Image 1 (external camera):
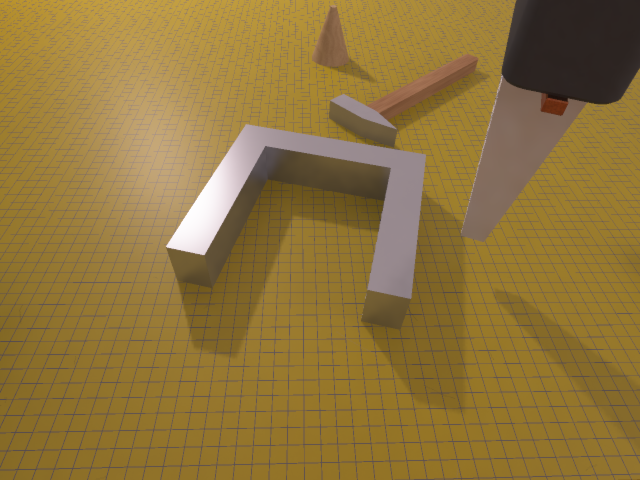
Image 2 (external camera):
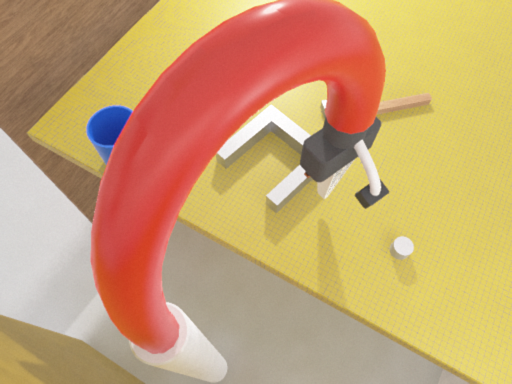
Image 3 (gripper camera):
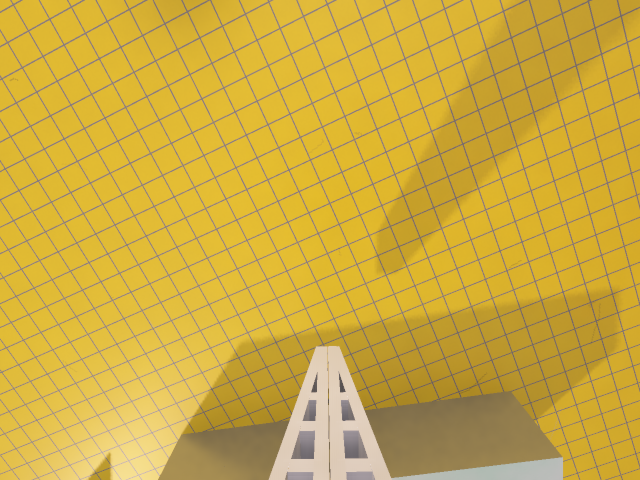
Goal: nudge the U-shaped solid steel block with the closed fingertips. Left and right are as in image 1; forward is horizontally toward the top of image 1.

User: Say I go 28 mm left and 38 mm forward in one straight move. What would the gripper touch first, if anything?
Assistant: The U-shaped solid steel block
